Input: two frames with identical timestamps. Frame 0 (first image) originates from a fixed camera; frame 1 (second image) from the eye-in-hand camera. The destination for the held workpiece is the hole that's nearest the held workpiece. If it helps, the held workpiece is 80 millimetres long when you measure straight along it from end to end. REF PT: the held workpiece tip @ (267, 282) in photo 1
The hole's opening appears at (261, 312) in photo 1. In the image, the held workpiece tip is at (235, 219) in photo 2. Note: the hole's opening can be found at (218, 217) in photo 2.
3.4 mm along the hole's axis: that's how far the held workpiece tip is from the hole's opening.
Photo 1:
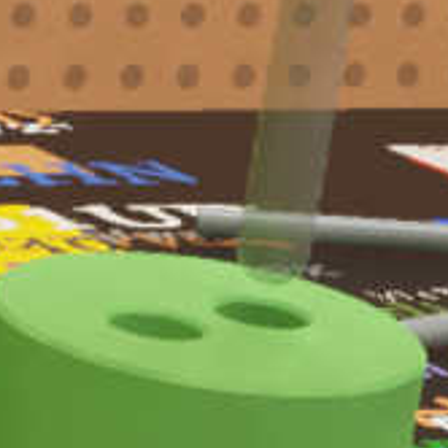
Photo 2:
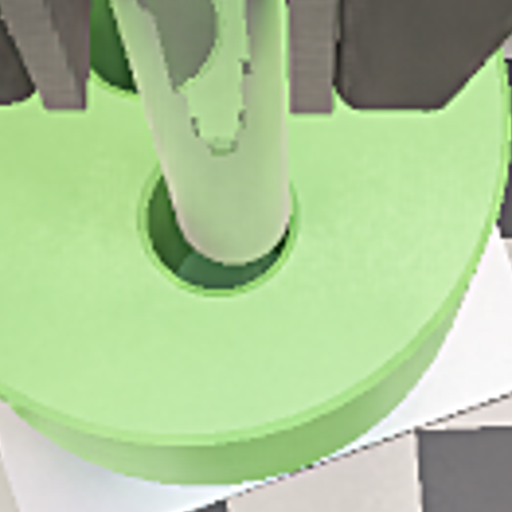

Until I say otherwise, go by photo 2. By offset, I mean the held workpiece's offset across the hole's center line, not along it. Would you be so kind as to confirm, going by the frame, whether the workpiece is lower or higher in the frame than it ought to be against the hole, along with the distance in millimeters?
Lower, 0.9 mm
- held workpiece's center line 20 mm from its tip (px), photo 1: (294, 130)
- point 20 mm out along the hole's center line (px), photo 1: (287, 160)
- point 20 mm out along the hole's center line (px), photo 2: (207, 156)
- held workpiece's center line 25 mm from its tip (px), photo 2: (221, 139)
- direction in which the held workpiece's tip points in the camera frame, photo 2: [-0.02, 0.13, 0.99]
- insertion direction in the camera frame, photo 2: [-0.03, 0.13, 0.99]
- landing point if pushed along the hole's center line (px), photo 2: (237, 228)
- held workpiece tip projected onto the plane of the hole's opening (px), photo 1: (263, 308)
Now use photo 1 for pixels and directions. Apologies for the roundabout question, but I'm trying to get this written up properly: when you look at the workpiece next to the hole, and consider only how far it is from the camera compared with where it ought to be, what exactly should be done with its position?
Move it closer to the camera
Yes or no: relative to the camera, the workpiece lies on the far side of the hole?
Yes
